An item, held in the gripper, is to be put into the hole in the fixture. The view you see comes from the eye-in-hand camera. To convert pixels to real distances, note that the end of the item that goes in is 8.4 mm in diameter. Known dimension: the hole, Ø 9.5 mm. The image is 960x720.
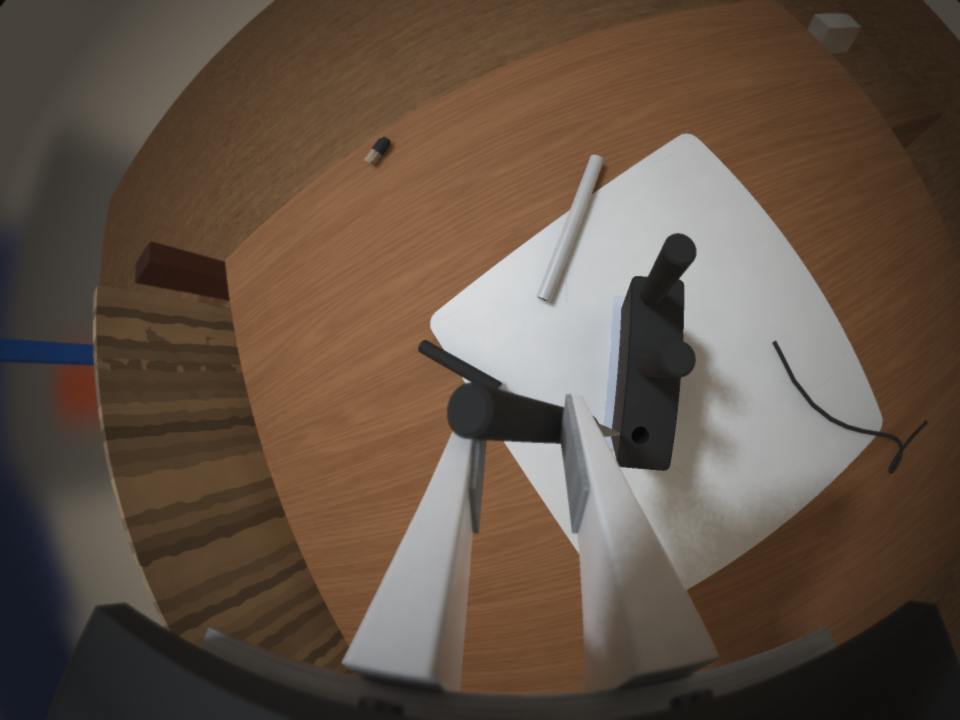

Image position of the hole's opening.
[640, 435]
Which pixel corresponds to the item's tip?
[618, 433]
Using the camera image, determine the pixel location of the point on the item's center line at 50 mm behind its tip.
[588, 429]
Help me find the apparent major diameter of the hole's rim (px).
18 px
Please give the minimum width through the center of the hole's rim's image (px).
17 px
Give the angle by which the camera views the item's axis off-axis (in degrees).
14°
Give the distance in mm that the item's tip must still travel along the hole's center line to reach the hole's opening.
Can't tell exactly from nearly end-on: roughly 0 to 13 mm. A look from the side would settle it.
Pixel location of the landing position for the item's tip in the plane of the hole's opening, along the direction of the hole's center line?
[618, 432]
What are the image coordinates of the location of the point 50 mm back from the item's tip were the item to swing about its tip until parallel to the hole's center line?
[625, 453]
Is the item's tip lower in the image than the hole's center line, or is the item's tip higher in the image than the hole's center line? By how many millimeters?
Higher, 1.4 mm
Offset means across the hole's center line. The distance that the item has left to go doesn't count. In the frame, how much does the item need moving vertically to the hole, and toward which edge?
1.4 mm, toward the bottom edge
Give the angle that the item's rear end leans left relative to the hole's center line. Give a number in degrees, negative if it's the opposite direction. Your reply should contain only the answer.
17
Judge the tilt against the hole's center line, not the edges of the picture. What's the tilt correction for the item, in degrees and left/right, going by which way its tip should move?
17° left
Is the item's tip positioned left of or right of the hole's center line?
Left
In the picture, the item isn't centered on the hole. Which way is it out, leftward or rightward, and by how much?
Leftward, 11.9 mm
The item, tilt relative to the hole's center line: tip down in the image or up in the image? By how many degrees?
Down, 10°
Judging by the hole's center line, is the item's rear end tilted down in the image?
No
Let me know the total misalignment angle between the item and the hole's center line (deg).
20°
